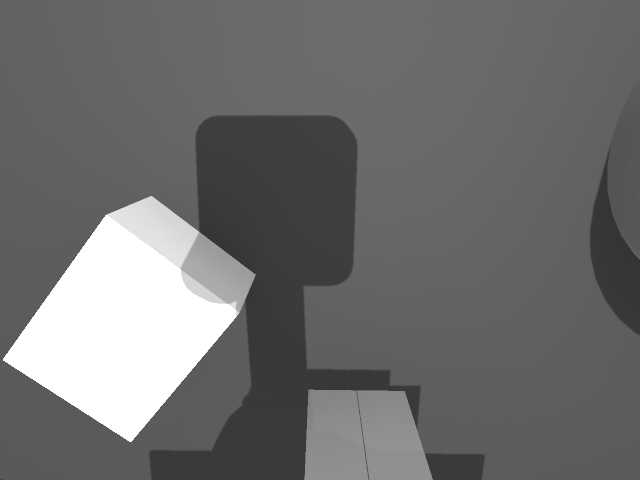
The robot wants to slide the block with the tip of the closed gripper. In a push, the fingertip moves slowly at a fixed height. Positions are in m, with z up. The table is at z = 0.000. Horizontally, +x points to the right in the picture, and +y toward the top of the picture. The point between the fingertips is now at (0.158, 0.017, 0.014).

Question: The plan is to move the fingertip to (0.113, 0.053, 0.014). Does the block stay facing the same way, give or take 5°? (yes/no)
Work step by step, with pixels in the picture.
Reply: The push goes from (355, 410) to (166, 274).
In the picture, it goes mostly left.
The center of mass is at (141, 313).
The push's line passes above the center of mass.
Pushing left, above the center of mass, turns it counterclockwise.
Answer: no

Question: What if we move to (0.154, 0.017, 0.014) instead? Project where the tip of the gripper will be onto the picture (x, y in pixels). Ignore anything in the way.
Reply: (339, 410)

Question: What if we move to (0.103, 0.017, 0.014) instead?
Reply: (138, 410)
